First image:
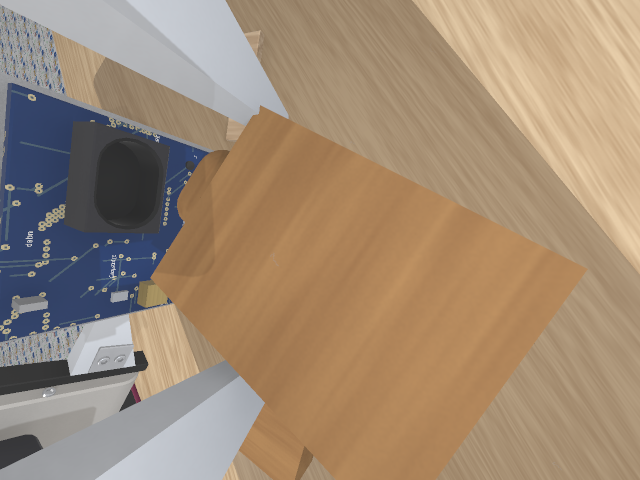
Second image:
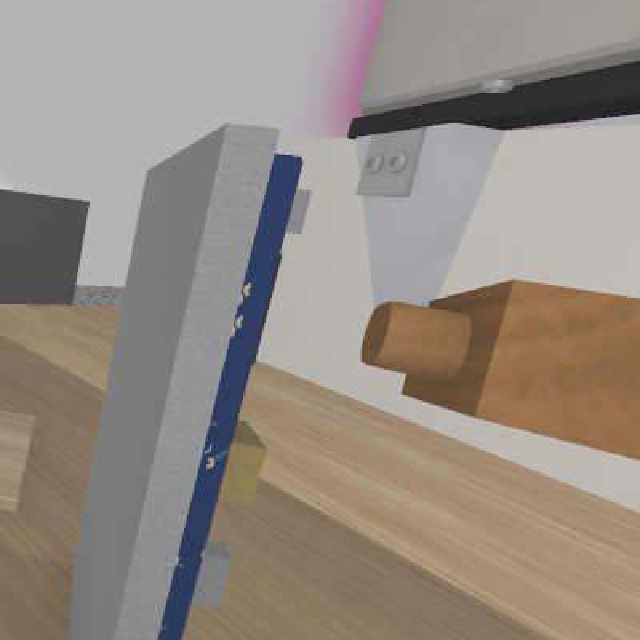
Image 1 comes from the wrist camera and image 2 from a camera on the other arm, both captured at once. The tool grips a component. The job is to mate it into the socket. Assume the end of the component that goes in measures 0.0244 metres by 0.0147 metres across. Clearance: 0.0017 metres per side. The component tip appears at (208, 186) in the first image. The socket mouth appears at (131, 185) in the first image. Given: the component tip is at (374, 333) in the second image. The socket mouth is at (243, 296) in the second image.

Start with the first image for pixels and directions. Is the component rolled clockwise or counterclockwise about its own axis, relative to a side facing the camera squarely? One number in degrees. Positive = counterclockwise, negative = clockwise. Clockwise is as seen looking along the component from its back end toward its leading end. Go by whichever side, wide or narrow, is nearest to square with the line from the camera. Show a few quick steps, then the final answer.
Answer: Across its leading end, its midline runs from (188, 219) to (229, 153)
Square to the camera, that would run from (183, 217) to (232, 156)
So it's rolled about 8° counterclockwise
Final answer: 8
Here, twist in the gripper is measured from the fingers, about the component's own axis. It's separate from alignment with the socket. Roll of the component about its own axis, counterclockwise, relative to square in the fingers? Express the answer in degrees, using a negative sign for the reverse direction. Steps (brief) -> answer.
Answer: Across its leading end, its midline runs from (188, 219) to (229, 153)
Square in the fingers, that would run from (194, 220) to (223, 150)
So it's rolled about 12° clockwise
Final answer: -12
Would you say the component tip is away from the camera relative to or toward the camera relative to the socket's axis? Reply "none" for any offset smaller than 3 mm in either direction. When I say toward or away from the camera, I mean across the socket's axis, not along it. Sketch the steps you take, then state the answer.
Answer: The first image: leading end at (208, 186), socket at (131, 185)
The second image: leading end at (374, 333), socket at (243, 296)
Let g be the gap along the axis, d the offset away from the first image's camera, and s the offset downward in the first image
s ≈ -3.9 mm
In the first image it looks 18.1 mm out along the axis: 0.47 g + 0.88 d + 0.03 s = 18.1
In the second image it looks 28.0 mm out along the axis: 0.95 g - 0.04 d + 0.3 s = 28.0
Solving: g = 30.9 mm, d = 4.2 mm
Final answer: away
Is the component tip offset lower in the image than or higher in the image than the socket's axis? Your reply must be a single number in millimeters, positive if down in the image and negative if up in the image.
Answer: -3.9
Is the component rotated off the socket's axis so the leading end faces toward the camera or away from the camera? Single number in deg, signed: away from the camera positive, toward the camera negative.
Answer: -1
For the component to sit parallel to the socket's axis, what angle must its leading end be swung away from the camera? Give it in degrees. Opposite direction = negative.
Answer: 1
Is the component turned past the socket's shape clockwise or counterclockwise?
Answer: clockwise
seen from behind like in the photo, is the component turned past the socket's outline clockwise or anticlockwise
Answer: clockwise
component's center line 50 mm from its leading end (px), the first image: (344, 287)
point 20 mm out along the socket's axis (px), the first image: (169, 192)
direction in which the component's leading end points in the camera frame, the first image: [-0.77, -0.53, 0.37]
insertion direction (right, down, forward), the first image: [-0.88, -0.21, 0.44]
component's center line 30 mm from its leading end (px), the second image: (555, 371)
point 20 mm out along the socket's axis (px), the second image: (337, 311)
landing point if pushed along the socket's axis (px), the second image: (234, 311)
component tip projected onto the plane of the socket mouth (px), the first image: (146, 176)
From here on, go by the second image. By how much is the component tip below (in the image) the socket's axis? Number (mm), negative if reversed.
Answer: 3.6
